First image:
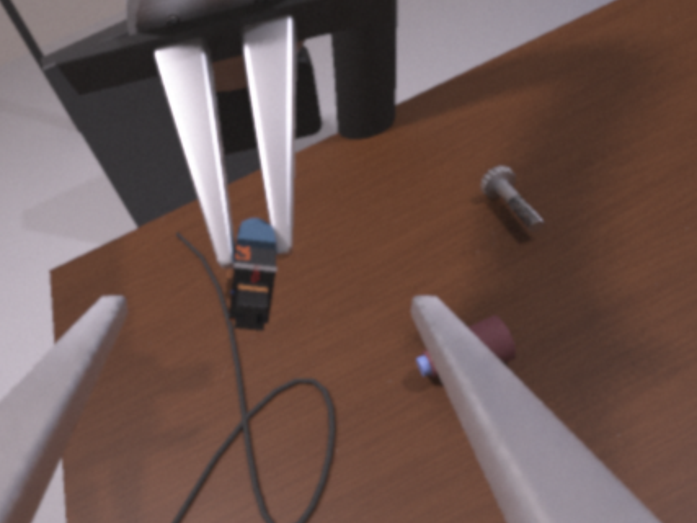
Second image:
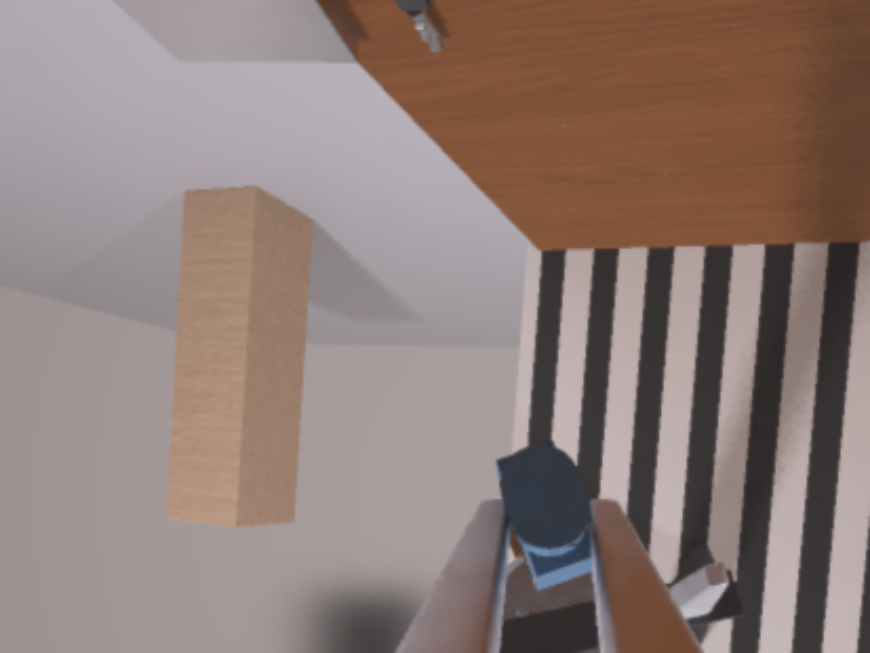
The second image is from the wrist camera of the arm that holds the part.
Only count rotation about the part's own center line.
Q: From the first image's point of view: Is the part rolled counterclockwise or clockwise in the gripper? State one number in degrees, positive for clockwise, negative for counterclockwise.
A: +20

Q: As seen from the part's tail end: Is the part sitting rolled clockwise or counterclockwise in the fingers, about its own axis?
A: counterclockwise

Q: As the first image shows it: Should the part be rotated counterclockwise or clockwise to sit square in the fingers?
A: counterclockwise
